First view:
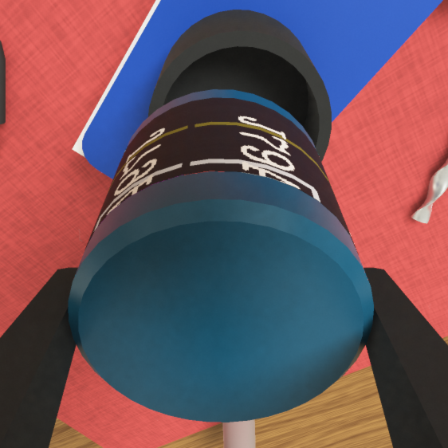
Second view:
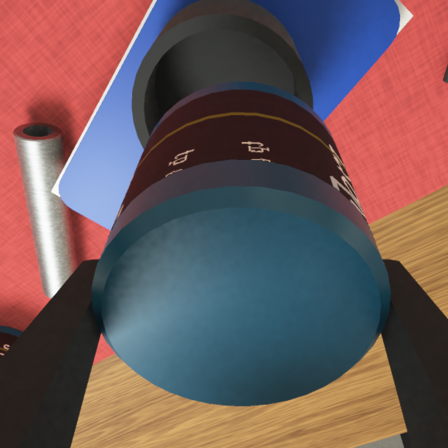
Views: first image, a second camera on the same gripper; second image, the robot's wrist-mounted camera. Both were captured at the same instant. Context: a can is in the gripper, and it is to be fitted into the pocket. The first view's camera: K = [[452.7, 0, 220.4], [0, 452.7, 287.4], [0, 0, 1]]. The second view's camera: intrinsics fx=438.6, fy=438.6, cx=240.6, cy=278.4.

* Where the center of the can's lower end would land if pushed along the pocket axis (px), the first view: (221, 129)
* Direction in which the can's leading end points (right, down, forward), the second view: [0.00, -0.64, 0.77]
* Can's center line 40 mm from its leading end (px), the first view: (220, 300)
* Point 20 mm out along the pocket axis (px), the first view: (241, 161)
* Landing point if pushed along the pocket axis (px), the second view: (240, 122)
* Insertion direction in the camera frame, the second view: [0.00, -0.64, 0.77]
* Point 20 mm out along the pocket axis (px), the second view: (220, 143)
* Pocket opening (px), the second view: (222, 117)
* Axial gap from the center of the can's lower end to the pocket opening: 0.0401 m
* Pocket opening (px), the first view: (239, 134)
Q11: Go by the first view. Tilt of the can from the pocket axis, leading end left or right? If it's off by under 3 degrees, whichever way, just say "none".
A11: none
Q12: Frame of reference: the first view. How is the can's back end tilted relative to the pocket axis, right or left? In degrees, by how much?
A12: 0 degrees
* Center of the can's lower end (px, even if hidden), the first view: (220, 191)
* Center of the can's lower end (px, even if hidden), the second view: (241, 181)
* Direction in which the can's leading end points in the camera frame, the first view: [0.00, -0.64, 0.77]
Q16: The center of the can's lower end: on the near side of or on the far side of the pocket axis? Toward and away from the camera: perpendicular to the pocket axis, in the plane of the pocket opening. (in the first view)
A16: Near side
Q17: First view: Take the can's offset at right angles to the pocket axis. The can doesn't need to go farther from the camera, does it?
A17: Yes, it does.
